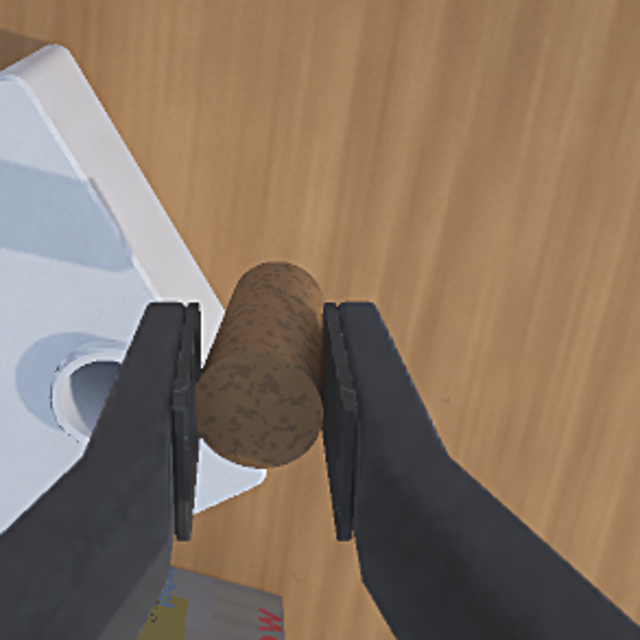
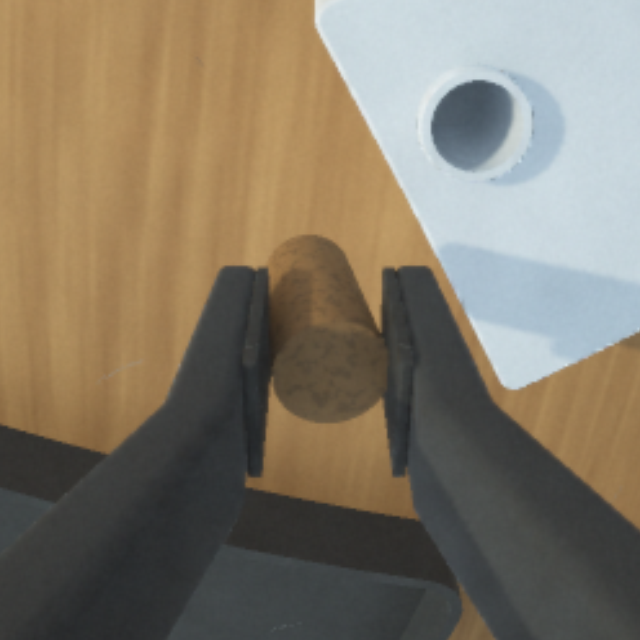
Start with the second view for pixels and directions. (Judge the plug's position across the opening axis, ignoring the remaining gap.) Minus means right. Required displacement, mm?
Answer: -26.7 mm

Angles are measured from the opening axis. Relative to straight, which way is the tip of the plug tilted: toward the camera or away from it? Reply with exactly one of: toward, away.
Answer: toward

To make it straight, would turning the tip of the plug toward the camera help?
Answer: No

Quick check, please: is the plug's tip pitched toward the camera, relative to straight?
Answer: Yes

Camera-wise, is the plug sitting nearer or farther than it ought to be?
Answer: farther

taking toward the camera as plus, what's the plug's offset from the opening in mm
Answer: -10.9 mm

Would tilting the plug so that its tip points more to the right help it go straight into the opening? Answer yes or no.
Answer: yes

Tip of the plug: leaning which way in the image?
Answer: Left

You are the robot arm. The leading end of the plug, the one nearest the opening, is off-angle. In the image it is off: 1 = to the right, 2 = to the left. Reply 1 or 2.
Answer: 2
